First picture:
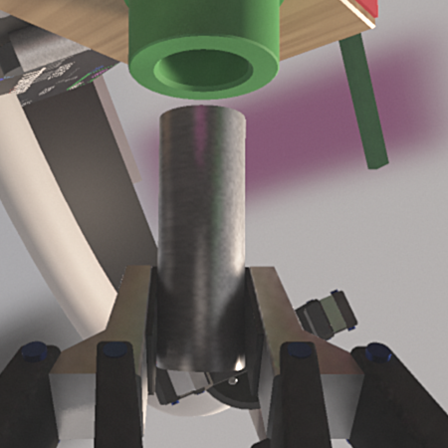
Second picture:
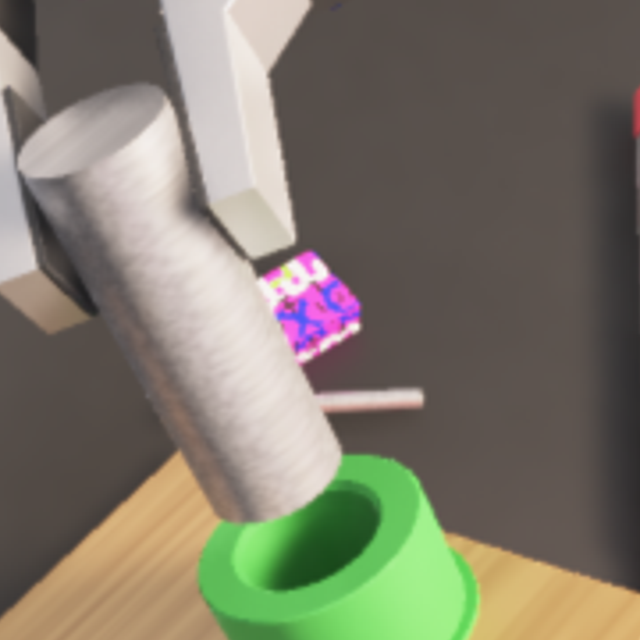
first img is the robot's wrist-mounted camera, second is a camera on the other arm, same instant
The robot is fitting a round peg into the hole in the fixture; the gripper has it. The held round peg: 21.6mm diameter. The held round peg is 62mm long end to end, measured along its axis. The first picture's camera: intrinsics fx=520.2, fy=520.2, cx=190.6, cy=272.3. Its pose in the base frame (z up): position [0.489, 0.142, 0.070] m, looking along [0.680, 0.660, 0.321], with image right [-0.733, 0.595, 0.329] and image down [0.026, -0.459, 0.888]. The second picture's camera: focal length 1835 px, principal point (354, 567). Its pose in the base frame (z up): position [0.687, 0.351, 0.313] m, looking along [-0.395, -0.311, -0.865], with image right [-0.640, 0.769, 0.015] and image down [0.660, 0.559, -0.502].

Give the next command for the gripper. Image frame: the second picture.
It's lined up and straight, so guide it straight in.
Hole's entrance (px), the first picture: (203, 72)
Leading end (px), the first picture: (202, 120)
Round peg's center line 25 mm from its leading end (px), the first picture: (201, 218)
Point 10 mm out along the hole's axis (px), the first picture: (203, 111)
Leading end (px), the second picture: (274, 475)
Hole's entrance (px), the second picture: (307, 534)
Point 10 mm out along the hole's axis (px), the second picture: (282, 487)
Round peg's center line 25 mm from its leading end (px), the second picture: (206, 346)
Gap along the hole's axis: 12.4 mm
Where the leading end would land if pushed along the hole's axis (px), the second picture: (305, 534)
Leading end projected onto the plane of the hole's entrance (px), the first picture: (202, 72)

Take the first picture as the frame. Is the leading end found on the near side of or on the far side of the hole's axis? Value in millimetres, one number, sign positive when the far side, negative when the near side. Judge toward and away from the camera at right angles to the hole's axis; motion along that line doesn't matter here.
-0.2
